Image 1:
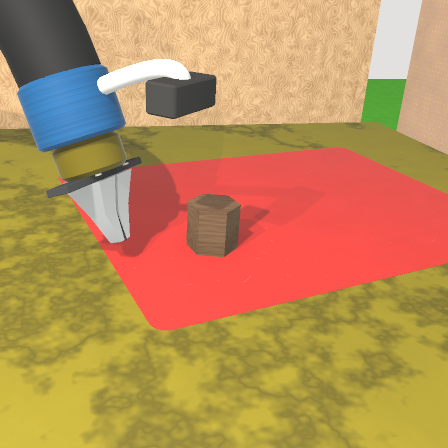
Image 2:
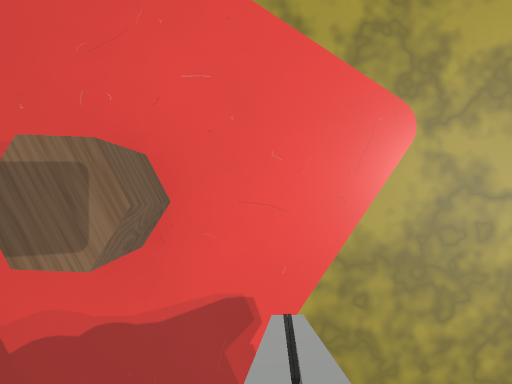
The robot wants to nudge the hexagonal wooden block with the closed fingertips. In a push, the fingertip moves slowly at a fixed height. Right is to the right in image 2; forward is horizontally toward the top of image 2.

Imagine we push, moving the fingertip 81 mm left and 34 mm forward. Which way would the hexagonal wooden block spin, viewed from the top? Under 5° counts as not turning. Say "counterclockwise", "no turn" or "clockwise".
clockwise

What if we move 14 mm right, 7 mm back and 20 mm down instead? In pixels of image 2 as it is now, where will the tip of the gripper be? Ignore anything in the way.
[314, 322]
